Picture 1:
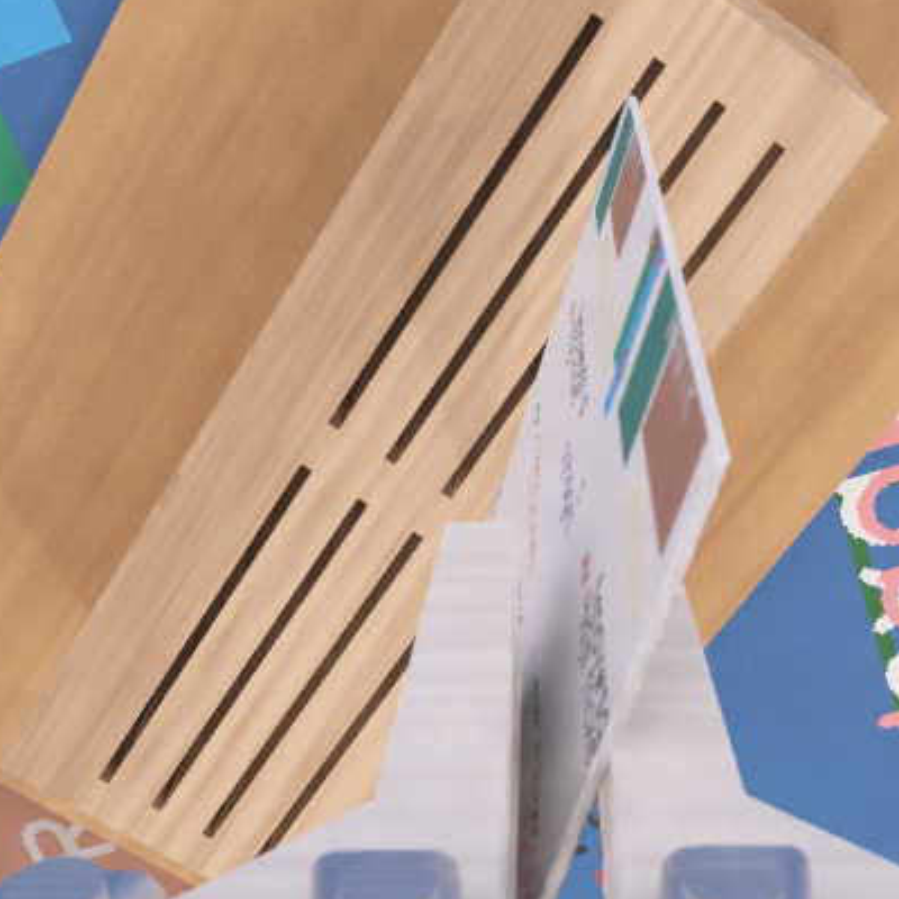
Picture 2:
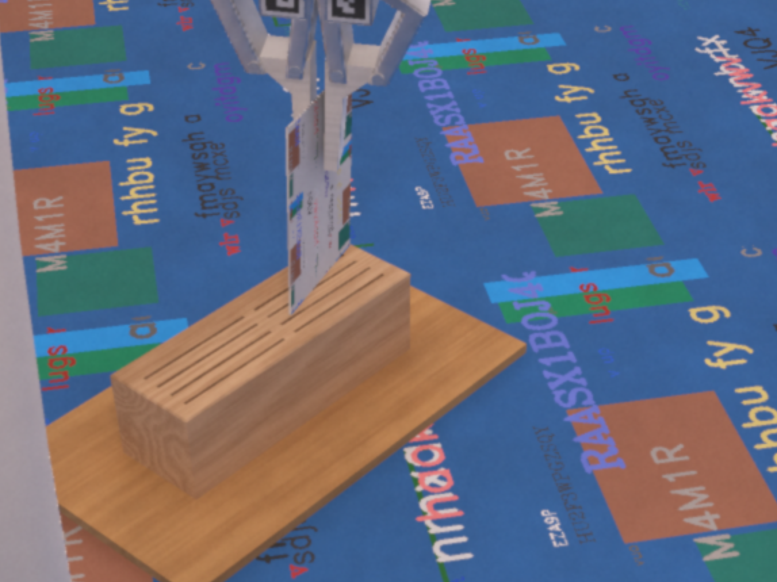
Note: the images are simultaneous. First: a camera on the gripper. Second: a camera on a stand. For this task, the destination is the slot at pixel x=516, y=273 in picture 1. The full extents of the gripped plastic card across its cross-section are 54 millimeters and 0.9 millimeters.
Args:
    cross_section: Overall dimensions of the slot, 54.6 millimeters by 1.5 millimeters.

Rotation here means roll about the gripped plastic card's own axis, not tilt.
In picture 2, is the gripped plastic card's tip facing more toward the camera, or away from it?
away
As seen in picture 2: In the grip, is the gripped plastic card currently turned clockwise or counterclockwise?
clockwise
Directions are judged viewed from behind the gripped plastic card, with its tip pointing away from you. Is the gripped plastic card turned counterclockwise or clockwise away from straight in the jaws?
clockwise
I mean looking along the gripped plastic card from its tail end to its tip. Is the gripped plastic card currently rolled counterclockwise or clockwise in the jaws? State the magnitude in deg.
18° clockwise
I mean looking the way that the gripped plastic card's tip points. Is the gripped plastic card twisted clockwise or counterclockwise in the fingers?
clockwise
